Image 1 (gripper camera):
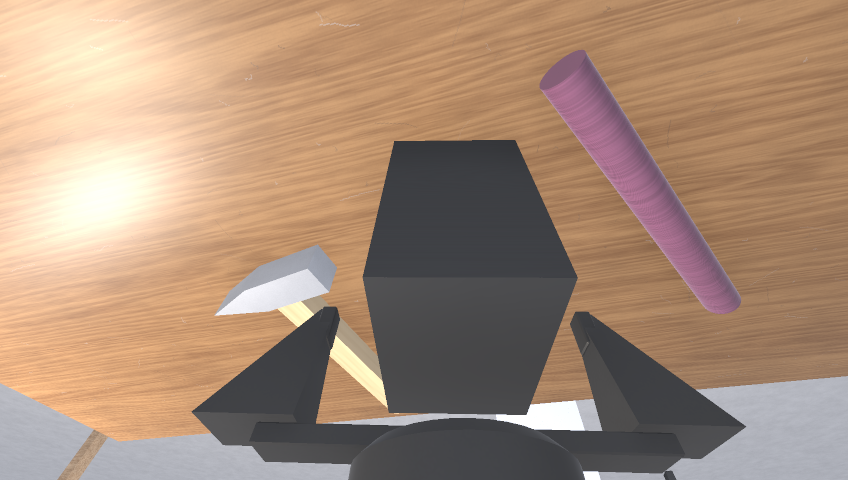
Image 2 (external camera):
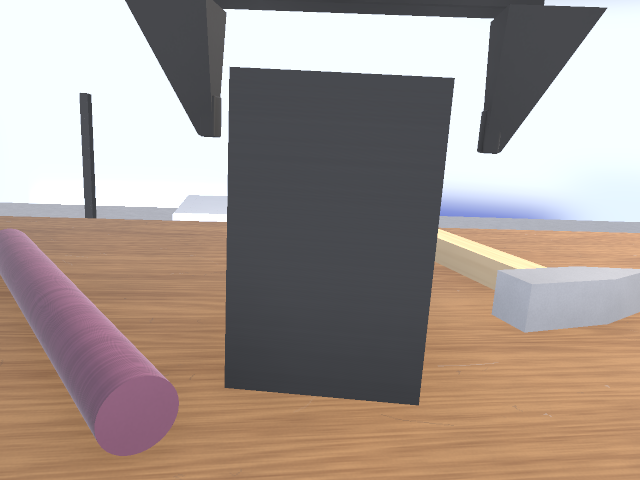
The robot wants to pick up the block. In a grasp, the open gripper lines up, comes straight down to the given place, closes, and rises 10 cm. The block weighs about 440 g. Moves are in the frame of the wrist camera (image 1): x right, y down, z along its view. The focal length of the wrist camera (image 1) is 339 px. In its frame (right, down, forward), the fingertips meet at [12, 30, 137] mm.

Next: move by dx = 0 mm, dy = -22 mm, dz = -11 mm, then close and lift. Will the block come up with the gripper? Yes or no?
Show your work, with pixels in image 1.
Open fingertips: [330, 259] and [583, 264]
Their height above the table: 71 mm
Way in: clear.
The fingers overlap it by 25 mm from their tips.
Width at the pads: 60 mm
Once gripped, the pads press on it head-on.
Weight: about 440 g
Center of mass: [455, 268], 25 mm horizontally from the middle of where it's gripped
The pads can hold that.
Answer: Yes
